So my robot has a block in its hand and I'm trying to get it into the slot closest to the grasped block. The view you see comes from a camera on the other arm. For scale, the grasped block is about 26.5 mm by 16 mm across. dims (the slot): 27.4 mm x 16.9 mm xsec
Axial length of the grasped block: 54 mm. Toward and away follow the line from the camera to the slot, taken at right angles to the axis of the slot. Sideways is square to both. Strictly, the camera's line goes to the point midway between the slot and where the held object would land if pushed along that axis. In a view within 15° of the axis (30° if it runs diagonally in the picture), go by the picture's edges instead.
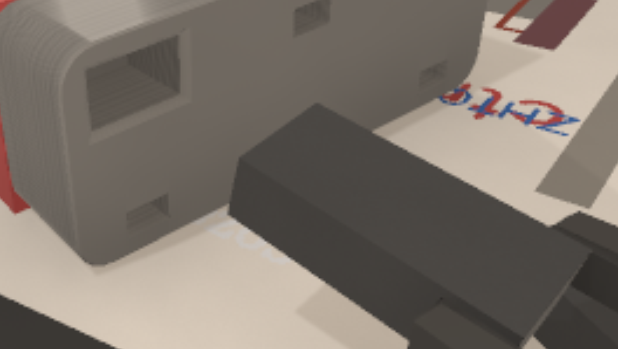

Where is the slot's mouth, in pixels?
[140, 85]

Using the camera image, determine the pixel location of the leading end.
[272, 157]

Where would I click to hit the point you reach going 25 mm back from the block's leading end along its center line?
[381, 224]

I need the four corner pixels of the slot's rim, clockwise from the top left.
[89, 73], [184, 36], [185, 97], [95, 135]

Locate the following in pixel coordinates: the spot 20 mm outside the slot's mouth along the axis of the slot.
[194, 118]

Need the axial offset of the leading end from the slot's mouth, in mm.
35.1

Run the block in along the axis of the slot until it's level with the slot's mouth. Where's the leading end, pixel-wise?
[167, 95]

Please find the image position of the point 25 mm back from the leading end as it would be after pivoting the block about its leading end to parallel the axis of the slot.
[372, 216]

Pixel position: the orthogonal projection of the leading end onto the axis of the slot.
[243, 148]

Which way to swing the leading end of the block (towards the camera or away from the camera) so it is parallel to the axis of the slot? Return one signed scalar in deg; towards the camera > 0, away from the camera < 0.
-14

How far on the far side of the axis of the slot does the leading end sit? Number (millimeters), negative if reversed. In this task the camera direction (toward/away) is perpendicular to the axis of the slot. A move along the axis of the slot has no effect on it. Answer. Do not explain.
9.9

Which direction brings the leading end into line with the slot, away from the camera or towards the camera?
towards

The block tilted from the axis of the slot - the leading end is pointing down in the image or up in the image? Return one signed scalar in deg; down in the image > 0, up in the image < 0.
-1
